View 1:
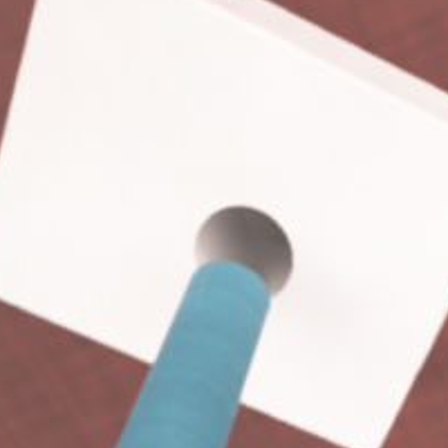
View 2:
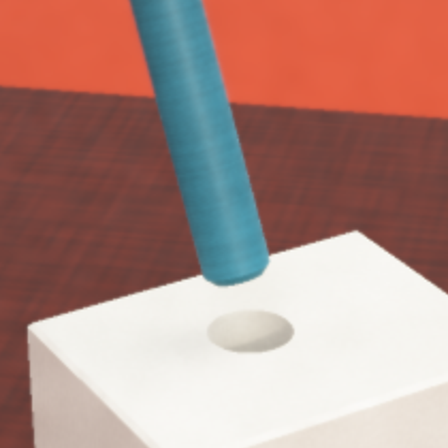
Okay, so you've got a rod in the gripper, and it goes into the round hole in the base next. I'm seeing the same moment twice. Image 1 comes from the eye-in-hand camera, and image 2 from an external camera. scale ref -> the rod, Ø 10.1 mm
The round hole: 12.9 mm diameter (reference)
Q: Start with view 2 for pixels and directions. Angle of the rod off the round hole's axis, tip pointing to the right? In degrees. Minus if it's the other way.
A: +14
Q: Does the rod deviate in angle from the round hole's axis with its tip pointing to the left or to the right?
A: Right
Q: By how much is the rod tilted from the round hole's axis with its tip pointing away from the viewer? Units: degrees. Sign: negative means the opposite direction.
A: -15
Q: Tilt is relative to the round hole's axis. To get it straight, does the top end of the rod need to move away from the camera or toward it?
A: Toward
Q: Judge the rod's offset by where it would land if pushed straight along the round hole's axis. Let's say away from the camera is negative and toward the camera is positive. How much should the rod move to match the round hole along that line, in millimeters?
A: +1.0 mm
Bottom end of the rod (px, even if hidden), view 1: (232, 288)
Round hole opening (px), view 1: (243, 256)
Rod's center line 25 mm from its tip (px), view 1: (177, 433)
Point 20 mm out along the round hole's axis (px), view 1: (209, 303)
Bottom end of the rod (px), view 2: (239, 278)
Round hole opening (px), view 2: (250, 331)
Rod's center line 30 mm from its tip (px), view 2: (187, 81)
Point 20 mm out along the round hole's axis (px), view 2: (249, 209)
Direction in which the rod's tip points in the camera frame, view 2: [0.25, 0.95, 0.18]
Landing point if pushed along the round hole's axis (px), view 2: (240, 327)
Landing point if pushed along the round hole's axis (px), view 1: (245, 270)
